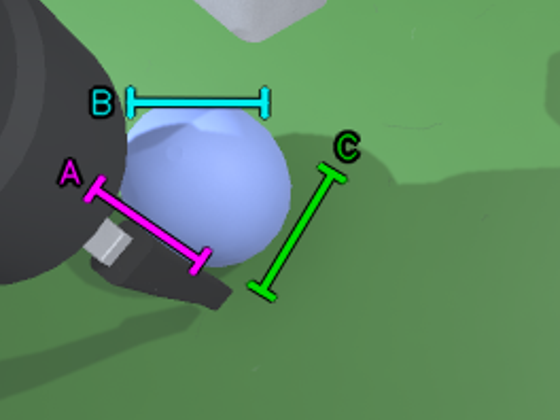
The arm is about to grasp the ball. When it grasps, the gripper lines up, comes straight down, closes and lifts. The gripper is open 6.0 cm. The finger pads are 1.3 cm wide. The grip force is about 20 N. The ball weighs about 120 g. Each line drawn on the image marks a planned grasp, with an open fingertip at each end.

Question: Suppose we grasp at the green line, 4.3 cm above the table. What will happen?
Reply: The fingers miss it, and close on air.
